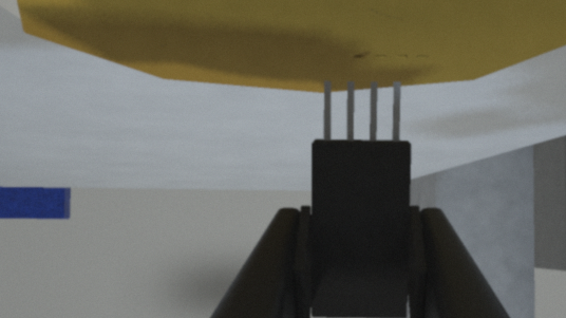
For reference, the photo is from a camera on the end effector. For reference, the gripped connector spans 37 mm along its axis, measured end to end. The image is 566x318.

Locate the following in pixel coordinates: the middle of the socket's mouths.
[391, 56]
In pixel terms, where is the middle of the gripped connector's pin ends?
[362, 81]
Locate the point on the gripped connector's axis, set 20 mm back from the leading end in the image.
[360, 211]
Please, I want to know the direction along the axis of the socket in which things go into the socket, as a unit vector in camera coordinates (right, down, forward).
[0.00, -1.00, 0.04]
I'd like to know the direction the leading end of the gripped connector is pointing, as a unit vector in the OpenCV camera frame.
[0.01, -0.98, -0.18]
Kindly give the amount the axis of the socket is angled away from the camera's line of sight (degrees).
75
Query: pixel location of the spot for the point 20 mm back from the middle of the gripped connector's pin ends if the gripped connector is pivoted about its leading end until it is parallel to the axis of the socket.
[362, 214]
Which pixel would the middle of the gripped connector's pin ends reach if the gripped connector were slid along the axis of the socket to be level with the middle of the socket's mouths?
[362, 38]
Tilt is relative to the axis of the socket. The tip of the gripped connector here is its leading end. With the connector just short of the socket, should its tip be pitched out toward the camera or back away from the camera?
Back away from the camera
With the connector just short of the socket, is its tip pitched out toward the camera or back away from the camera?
Out toward the camera
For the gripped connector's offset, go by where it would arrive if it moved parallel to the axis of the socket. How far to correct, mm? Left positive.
-4.5 mm
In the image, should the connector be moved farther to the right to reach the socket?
Yes
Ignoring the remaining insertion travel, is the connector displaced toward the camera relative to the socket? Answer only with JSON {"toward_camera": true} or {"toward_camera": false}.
{"toward_camera": true}
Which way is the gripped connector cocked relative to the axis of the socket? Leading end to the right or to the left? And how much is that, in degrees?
1° right
